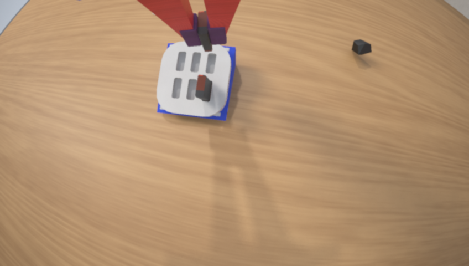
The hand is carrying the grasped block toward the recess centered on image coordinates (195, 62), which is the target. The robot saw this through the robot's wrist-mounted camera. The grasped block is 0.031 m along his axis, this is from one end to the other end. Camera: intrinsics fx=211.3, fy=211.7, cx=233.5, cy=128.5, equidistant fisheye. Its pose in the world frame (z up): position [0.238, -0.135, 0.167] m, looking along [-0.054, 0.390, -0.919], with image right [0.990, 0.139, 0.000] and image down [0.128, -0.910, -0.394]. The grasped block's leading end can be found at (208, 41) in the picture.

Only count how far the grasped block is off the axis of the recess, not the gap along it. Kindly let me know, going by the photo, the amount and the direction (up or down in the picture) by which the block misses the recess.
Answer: Up, 8.5 mm
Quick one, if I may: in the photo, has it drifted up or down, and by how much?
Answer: Up, 8.5 mm
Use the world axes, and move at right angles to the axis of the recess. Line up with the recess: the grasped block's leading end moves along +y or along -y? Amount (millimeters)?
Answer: 9.4 mm -y
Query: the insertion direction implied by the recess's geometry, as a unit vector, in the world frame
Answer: [0.00, 0.43, -0.90]
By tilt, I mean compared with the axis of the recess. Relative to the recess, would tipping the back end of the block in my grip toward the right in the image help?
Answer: No
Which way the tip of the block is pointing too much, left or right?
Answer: It points too much to the left.
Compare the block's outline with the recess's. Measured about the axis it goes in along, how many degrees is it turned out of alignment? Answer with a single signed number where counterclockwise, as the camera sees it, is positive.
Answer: +10 degrees
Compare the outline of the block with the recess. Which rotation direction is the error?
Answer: Counterclockwise
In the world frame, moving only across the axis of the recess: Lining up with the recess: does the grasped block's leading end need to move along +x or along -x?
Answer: -x
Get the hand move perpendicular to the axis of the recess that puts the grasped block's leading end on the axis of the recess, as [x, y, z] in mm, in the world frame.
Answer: [-14.3, -9.4, -4.5]
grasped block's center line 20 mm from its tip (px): (204, 29)
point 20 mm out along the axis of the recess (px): (189, 55)
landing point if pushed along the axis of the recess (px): (213, 51)
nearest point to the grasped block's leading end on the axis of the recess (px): (187, 53)
